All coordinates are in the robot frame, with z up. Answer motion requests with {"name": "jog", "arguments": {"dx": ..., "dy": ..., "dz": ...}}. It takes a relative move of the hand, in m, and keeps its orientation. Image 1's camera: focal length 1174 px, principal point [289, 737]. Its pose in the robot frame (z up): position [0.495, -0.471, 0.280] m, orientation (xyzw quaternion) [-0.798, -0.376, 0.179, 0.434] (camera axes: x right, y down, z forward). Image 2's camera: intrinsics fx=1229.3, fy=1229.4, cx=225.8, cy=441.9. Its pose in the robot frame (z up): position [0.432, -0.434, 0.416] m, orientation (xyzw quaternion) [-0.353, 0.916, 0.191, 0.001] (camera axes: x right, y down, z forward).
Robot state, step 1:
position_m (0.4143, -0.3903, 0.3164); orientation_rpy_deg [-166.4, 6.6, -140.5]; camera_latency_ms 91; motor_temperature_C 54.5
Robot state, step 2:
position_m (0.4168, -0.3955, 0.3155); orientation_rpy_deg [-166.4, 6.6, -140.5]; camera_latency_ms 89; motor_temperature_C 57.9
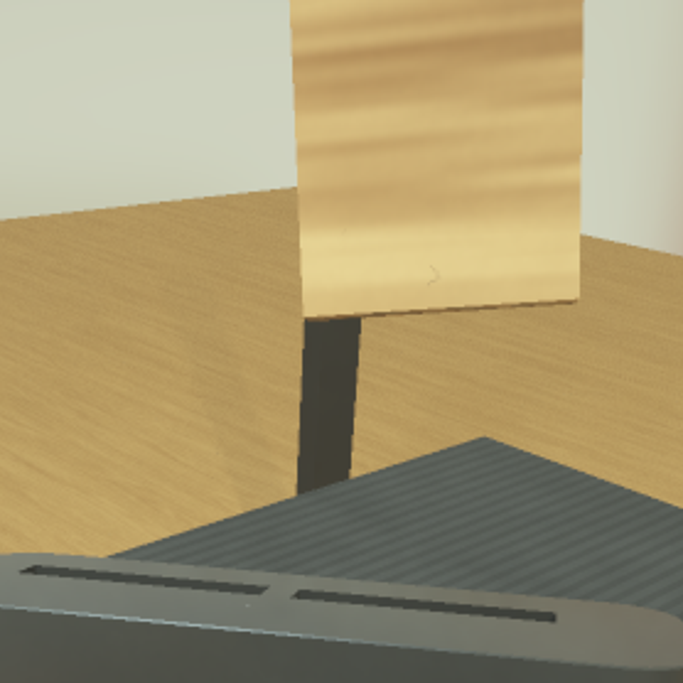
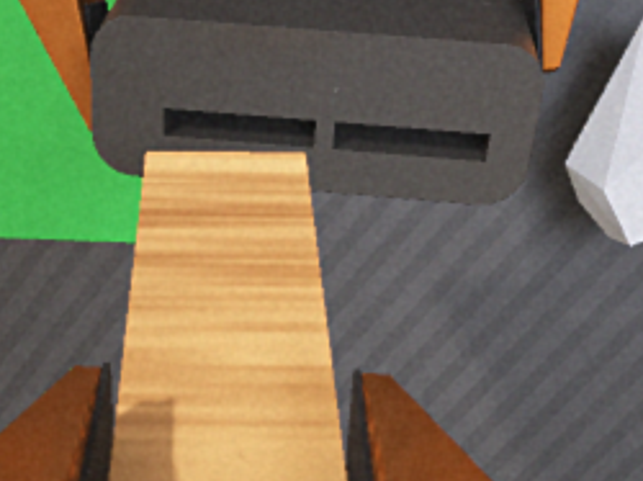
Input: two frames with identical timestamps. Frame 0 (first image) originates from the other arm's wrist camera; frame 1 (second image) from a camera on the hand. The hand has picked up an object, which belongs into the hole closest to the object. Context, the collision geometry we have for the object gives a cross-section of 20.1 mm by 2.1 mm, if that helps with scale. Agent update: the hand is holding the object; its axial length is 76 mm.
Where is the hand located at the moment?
(0.4168, -0.3955, 0.3155)
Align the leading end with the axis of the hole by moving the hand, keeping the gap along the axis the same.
{"name": "jog", "arguments": {"dx": -0.0027, "dy": 0.0042, "dz": -0.0014}}
